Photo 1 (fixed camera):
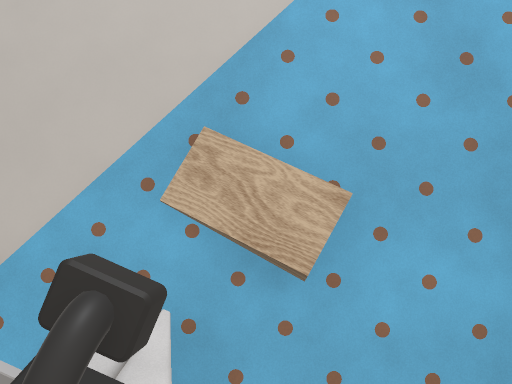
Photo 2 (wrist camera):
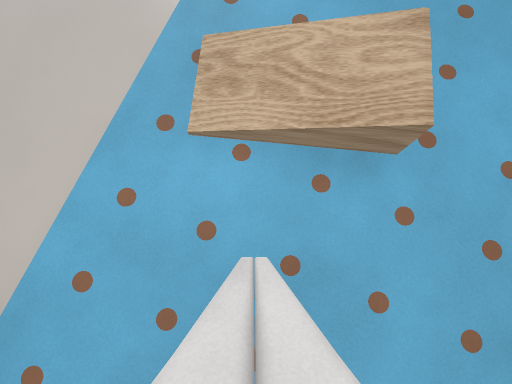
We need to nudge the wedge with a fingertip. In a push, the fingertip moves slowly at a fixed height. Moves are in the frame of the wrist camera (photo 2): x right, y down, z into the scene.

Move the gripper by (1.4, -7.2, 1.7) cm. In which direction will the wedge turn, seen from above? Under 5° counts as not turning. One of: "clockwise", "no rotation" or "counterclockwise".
clockwise

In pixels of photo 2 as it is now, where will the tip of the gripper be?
(290, 75)

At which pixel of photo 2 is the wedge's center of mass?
(327, 84)

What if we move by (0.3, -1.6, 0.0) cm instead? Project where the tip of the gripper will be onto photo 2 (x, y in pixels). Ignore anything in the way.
(262, 228)

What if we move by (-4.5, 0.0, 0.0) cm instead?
(115, 277)

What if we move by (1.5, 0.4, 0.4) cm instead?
(299, 286)

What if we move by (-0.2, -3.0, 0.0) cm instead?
(248, 183)
